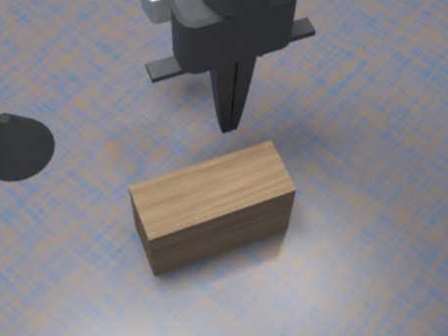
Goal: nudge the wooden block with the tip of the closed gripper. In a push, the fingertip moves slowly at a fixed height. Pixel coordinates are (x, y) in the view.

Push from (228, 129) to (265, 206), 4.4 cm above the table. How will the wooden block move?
It slides, and turns clockwise by about 35° (seen from above).
